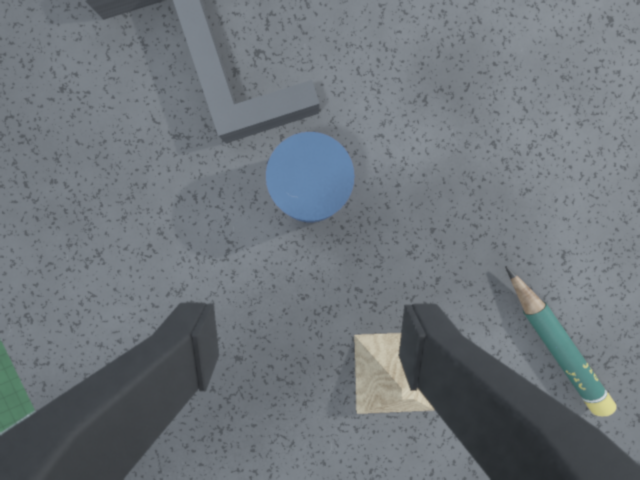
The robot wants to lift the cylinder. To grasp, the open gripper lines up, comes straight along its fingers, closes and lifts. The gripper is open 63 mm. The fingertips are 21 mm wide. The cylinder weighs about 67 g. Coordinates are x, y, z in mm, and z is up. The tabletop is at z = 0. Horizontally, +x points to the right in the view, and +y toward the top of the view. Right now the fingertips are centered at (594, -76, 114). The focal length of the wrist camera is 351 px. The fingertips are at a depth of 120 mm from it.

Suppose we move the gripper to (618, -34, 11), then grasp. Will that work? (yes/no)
no

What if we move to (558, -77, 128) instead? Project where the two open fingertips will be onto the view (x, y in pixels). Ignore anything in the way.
(84, 344) and (296, 345)

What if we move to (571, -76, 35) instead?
(213, 290) and (324, 291)
